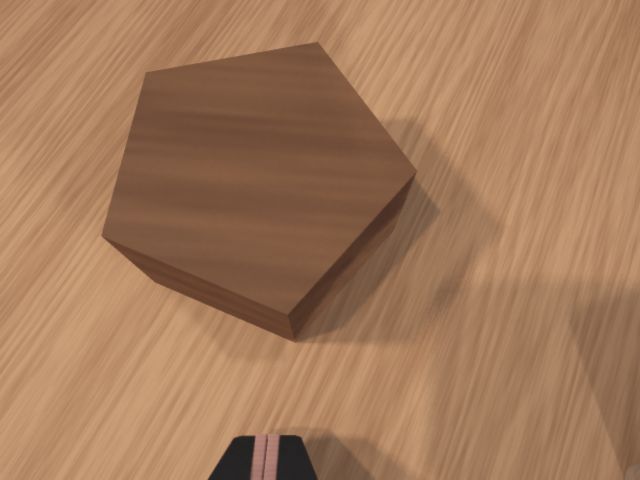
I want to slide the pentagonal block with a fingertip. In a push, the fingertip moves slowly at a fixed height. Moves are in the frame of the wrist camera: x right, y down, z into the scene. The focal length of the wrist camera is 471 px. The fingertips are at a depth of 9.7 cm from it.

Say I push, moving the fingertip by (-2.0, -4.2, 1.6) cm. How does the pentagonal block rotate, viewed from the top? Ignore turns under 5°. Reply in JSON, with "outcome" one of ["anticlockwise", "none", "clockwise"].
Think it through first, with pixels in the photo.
The push goes from (269, 447) to (192, 243).
In the photo, it goes mostly up.
The center of mass is at (263, 193). Projected to the push's height, it's at (264, 199).
The push's line passes left of the center of mass.
Pushing up, left of the center of mass, turns it clockwise.
Answer: {"outcome": "clockwise"}

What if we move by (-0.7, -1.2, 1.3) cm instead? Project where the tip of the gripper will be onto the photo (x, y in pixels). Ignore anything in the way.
(245, 372)

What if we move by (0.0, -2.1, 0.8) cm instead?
(272, 337)

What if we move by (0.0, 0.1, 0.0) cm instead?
(269, 454)

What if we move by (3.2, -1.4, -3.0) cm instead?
(468, 438)

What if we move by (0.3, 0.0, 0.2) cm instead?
(285, 443)
